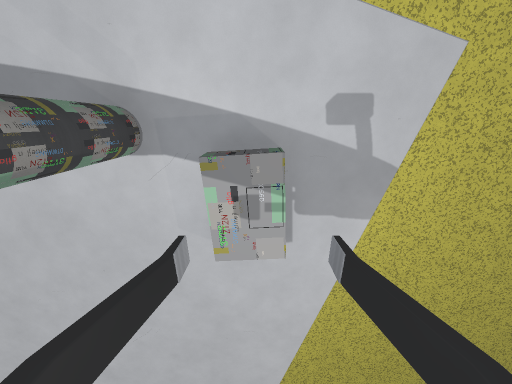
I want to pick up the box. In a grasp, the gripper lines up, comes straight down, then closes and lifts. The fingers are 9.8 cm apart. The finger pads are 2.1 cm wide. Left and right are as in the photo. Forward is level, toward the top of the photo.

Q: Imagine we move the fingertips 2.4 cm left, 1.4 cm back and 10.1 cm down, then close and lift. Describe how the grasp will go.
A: A finger hits the box on the way in.
